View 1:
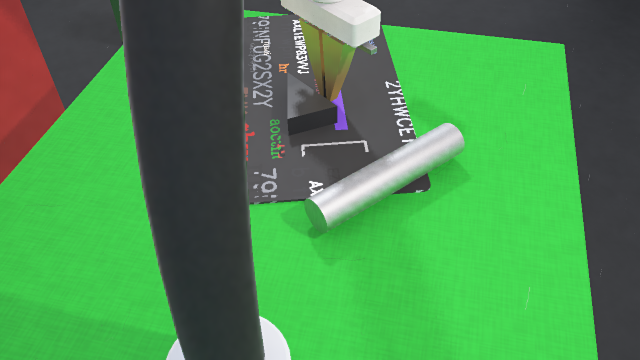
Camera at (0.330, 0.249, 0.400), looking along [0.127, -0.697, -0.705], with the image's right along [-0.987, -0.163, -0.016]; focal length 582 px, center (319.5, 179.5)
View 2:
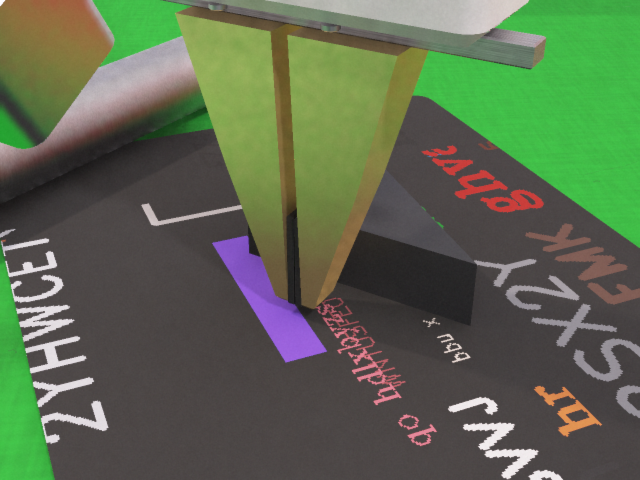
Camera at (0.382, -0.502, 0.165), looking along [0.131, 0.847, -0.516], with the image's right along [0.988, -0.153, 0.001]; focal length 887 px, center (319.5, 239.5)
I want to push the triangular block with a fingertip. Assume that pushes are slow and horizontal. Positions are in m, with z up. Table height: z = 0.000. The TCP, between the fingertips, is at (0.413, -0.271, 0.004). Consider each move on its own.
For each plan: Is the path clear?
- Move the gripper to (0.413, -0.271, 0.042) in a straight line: Yes
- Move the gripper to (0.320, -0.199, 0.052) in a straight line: Yes
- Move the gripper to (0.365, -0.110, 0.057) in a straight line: No
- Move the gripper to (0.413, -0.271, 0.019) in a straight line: Yes
